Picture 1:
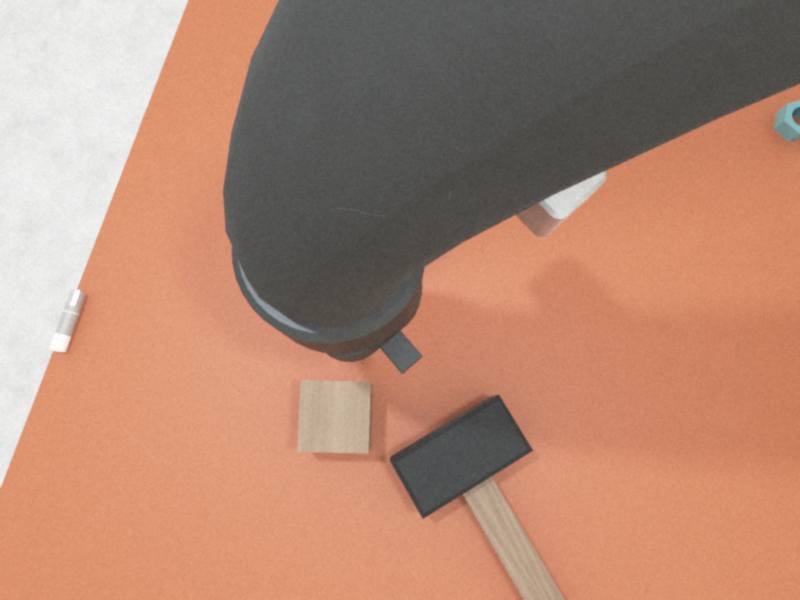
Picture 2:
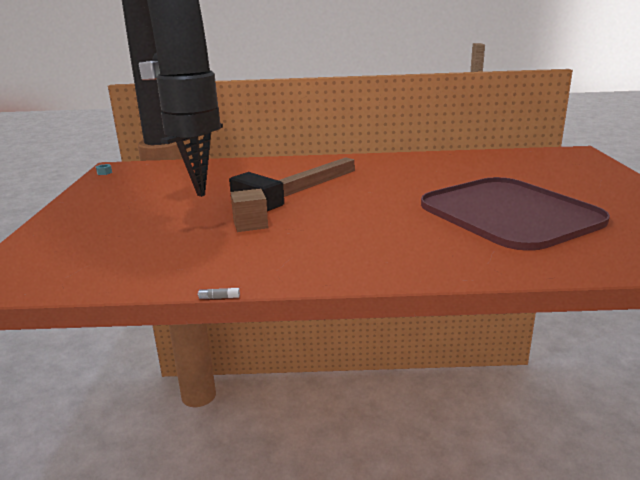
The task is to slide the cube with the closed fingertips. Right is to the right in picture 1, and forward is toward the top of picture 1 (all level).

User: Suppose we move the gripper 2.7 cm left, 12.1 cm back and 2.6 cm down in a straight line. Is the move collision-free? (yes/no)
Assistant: no
